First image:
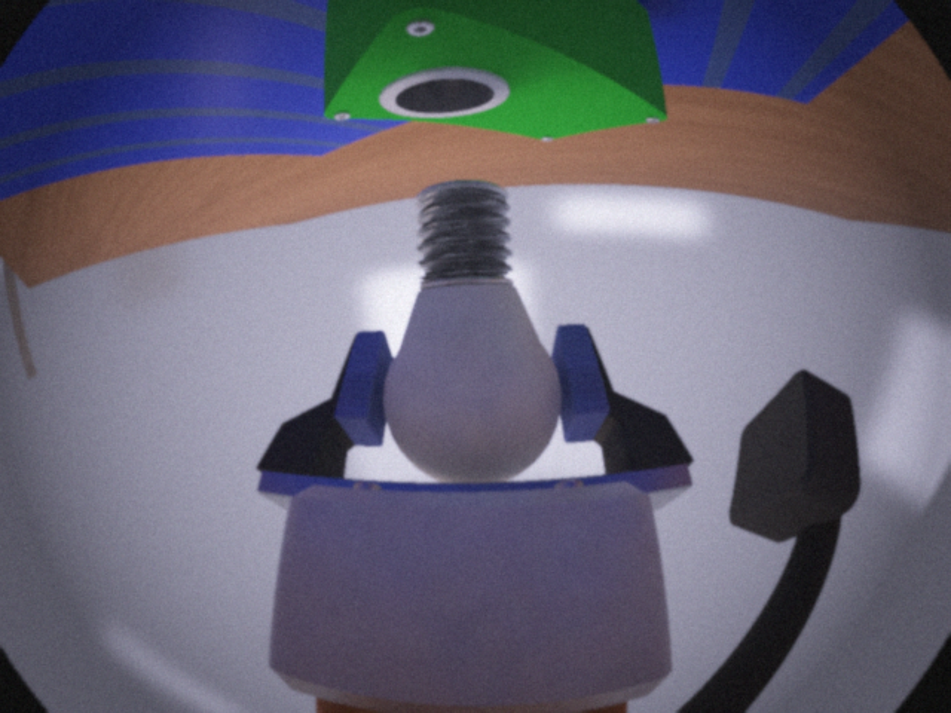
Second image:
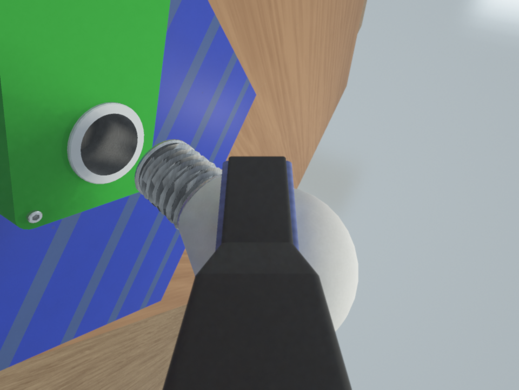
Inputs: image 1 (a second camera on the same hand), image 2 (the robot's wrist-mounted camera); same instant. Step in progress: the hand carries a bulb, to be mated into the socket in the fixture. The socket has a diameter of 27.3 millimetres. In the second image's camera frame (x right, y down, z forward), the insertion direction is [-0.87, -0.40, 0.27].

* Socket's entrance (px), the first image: [444, 98]
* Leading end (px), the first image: [462, 195]
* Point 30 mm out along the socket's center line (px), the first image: [451, 198]
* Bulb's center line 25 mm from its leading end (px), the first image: [466, 285]
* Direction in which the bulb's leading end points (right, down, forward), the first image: [-0.05, -0.99, -0.13]
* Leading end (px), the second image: [164, 167]
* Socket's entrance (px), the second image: [112, 145]
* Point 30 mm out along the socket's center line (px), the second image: [167, 172]
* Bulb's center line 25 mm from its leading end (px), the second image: [207, 205]
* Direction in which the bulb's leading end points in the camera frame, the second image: [-0.74, -0.57, 0.37]
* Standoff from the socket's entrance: 29.4 mm
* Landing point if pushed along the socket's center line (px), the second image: [108, 140]
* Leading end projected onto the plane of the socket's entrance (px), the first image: [455, 97]
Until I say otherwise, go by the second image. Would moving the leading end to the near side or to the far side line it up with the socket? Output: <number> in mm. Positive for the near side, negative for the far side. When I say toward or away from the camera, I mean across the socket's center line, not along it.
-2.6
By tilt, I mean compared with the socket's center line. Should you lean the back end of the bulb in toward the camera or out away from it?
away
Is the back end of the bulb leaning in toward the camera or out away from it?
toward
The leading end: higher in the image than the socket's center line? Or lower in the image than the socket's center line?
Higher
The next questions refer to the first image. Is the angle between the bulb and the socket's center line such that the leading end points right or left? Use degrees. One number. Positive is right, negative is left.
1
